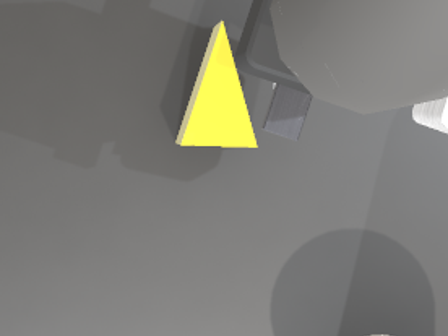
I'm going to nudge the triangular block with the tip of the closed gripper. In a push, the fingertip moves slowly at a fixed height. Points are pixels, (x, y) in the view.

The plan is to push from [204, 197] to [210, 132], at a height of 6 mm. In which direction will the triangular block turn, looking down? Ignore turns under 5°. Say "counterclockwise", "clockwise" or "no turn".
no turn
